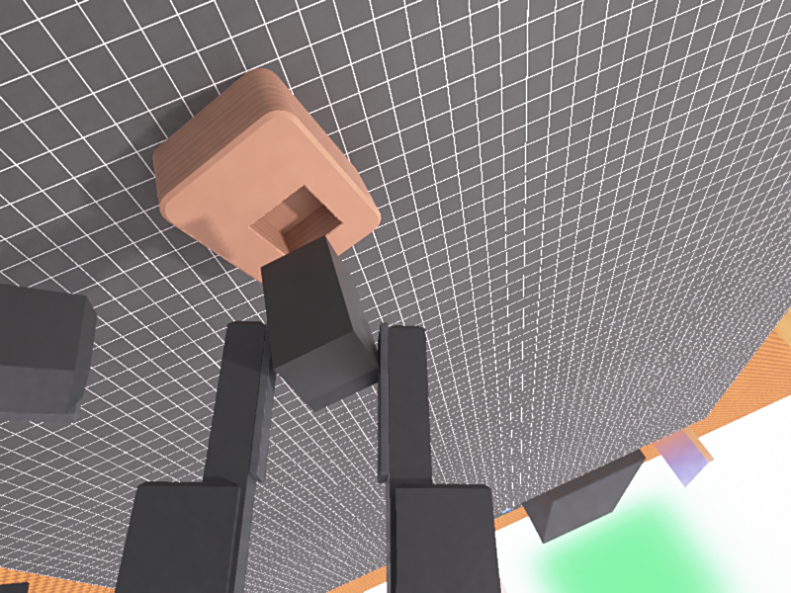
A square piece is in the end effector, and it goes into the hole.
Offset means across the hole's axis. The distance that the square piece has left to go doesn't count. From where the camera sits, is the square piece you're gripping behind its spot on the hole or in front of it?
In front
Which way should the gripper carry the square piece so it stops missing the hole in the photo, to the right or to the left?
It should carry it to the right.
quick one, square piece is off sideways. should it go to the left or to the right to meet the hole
to the right
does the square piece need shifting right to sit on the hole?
yes
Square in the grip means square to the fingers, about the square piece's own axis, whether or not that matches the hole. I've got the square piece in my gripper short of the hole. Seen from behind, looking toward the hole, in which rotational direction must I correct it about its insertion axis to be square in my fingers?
Clockwise
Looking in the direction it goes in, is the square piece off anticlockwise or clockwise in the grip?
anticlockwise
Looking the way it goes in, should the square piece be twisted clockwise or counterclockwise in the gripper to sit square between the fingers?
It should be twisted clockwise in the gripper.
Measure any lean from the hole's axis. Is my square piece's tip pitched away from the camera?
Yes.
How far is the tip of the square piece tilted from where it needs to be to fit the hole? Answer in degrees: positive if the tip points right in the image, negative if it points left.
+4°
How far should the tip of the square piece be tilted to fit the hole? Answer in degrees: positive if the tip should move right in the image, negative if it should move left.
-4°
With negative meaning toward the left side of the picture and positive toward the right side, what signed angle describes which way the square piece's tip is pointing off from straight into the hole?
+4°
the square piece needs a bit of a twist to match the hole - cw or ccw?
ccw
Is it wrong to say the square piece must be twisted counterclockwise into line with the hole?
No
